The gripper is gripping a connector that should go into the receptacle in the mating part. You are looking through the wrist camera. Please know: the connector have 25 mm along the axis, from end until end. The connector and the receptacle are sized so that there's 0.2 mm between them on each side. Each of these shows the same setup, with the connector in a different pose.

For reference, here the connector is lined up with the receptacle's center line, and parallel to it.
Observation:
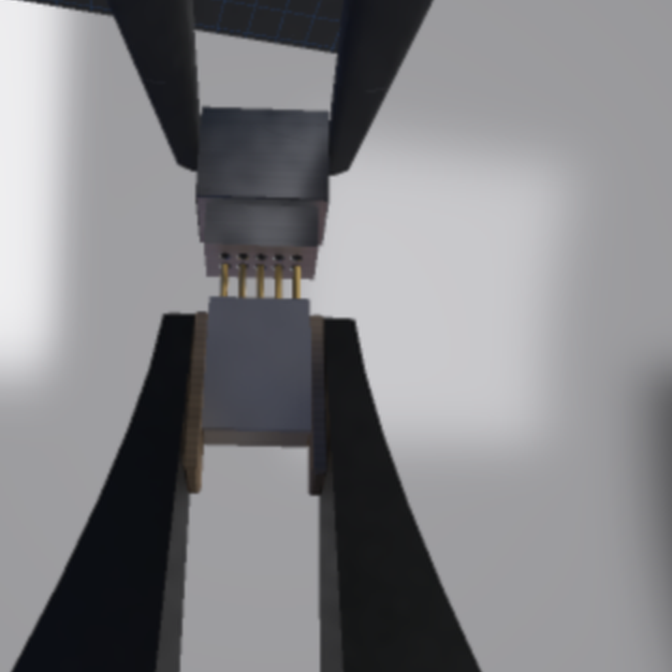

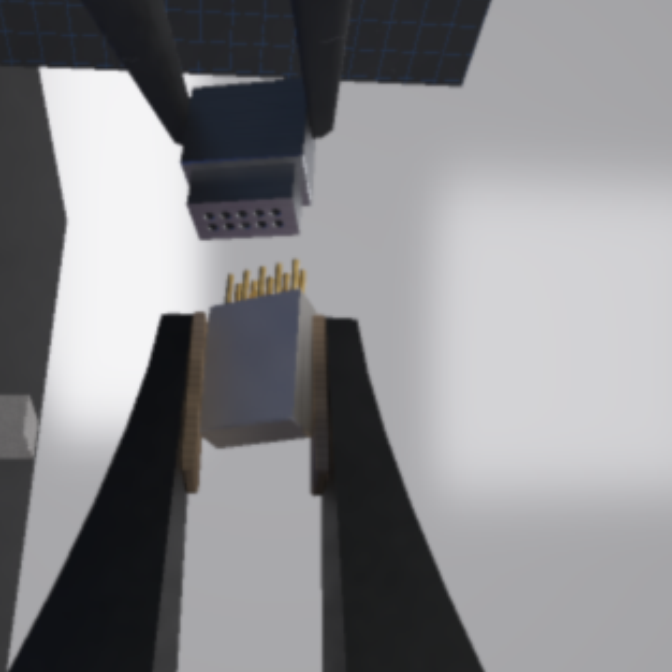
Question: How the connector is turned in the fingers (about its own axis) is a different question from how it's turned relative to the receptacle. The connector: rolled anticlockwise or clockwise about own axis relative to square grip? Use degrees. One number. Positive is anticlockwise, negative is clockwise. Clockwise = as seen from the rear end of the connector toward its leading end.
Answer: 26
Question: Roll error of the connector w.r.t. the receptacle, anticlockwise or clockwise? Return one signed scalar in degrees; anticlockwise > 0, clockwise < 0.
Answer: 15
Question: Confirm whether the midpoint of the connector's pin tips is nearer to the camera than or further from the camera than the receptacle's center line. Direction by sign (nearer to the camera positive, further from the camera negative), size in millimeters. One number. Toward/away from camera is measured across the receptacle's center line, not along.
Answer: 1.3
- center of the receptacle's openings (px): [244, 220]

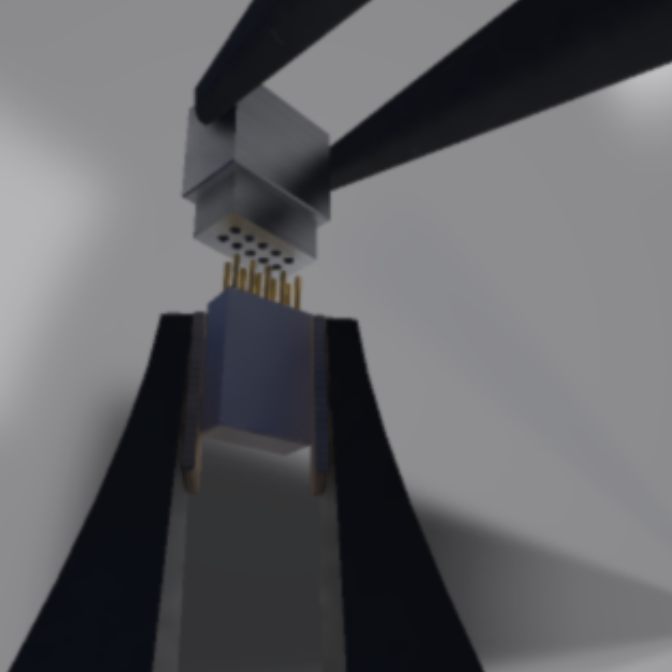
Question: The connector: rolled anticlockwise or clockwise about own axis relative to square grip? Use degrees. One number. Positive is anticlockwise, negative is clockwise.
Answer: -31
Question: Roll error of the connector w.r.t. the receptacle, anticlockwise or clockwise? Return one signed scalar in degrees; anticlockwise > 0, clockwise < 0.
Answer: 11
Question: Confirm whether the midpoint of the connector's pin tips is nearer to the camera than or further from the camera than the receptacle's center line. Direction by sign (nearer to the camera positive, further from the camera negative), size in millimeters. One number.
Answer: -2.1
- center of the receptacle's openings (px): [256, 249]

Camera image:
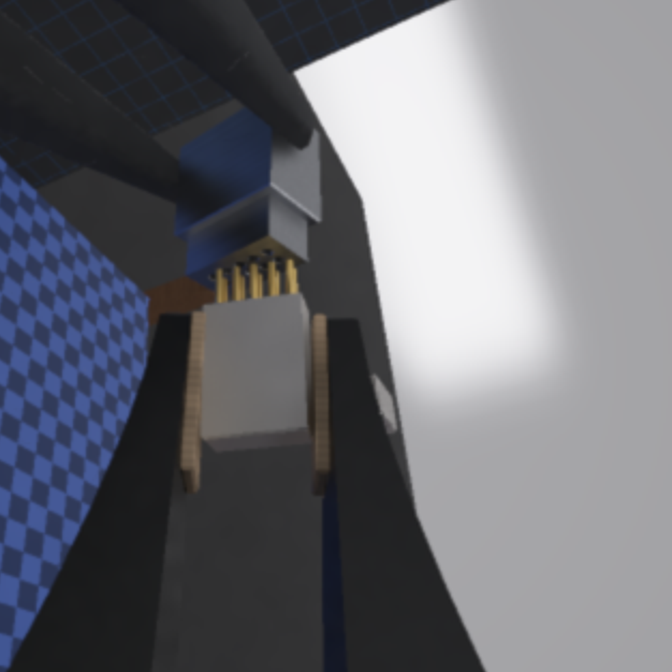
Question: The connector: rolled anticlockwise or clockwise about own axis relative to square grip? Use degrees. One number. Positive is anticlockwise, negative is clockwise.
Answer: 14
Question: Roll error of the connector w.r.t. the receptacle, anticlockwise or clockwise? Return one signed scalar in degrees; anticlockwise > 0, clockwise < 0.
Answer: -27
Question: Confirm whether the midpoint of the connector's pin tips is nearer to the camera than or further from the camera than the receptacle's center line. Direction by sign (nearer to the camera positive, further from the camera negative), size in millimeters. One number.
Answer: 1.2
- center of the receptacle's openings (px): [245, 268]

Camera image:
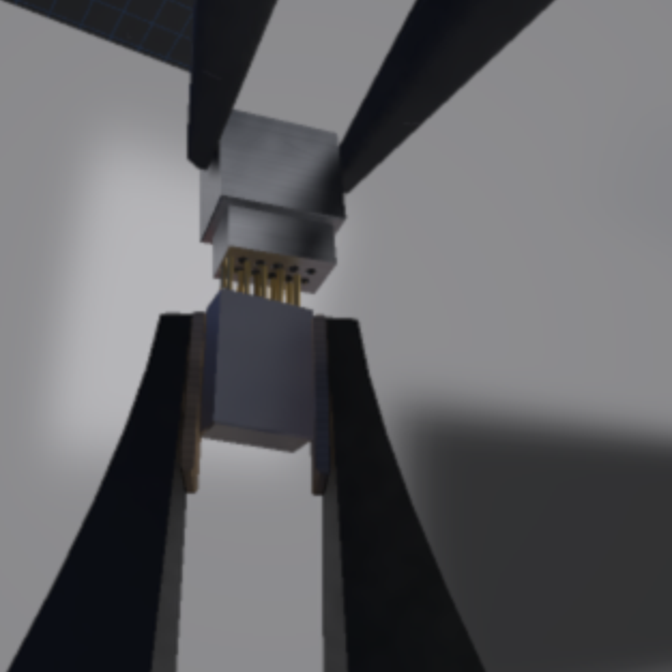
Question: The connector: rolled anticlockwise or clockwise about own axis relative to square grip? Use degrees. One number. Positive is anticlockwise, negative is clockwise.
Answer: -22
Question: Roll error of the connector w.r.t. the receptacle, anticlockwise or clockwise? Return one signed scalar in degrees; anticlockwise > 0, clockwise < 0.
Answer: -4
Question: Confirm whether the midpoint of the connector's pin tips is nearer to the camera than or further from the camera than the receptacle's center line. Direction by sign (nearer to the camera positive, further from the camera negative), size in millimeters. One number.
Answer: 0.8
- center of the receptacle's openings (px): [274, 271]

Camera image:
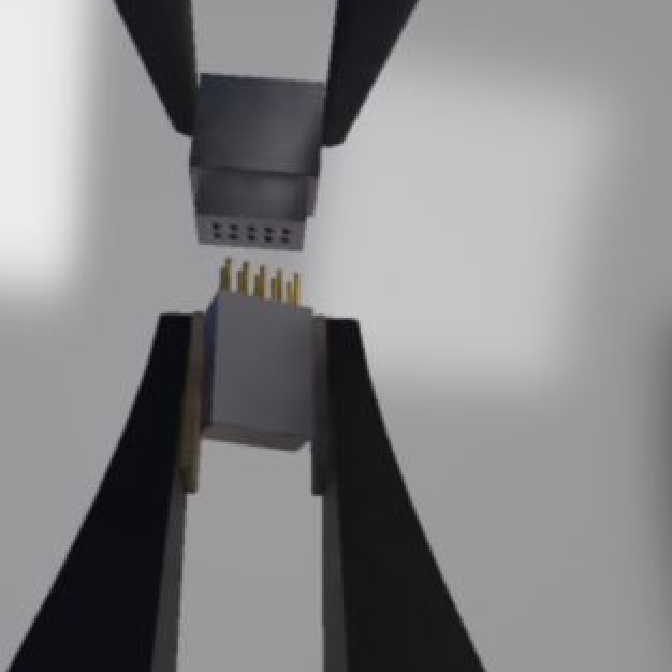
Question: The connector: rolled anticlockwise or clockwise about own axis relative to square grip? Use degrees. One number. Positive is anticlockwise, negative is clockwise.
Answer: -19
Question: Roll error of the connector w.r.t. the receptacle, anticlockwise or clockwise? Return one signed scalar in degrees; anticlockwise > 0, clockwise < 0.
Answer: -19
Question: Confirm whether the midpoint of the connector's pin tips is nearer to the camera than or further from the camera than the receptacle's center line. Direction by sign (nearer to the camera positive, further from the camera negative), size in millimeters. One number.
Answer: 1.6
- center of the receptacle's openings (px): [250, 233]

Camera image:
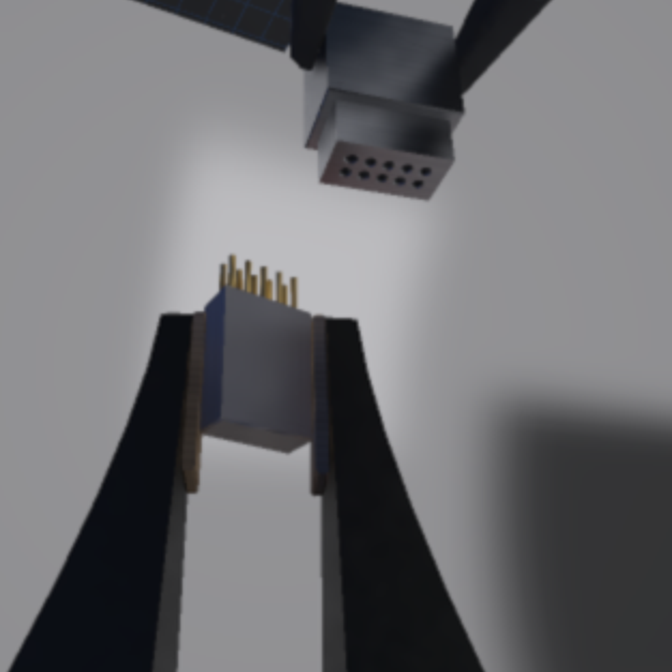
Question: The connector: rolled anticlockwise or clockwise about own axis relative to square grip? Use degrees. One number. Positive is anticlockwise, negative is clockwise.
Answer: -30
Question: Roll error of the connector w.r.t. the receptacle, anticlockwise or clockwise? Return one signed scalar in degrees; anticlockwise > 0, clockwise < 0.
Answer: -19
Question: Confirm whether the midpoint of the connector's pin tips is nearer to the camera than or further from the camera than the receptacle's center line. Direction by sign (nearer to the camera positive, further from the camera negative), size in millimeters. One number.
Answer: -11.2
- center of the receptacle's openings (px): [385, 172]
